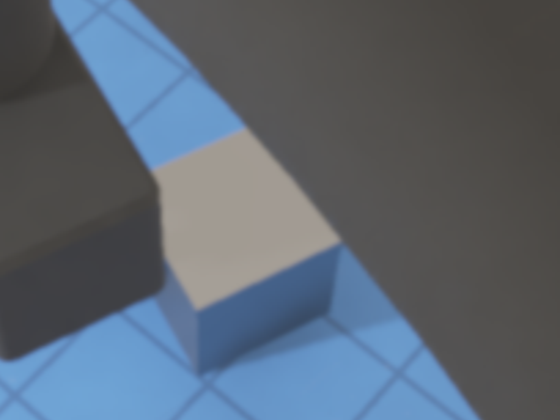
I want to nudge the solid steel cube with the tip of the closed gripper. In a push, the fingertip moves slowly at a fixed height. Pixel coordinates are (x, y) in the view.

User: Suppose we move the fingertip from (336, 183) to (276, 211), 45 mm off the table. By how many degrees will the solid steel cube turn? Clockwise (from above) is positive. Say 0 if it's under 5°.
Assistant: 0
